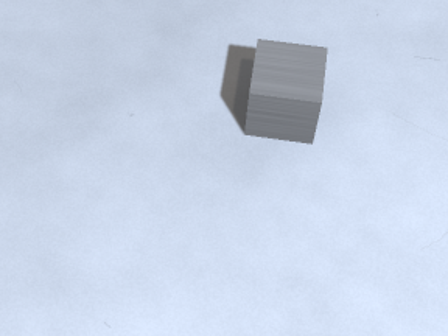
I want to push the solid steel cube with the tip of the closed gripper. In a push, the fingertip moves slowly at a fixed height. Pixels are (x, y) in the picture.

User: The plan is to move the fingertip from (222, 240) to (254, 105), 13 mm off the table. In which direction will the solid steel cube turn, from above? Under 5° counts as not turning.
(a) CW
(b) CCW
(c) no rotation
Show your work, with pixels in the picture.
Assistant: In the picture, it goes mostly up.
The center of mass is at (285, 91).
The push's line passes left of the center of mass.
Pushing up, left of the center of mass, turns it clockwise.
Answer: a
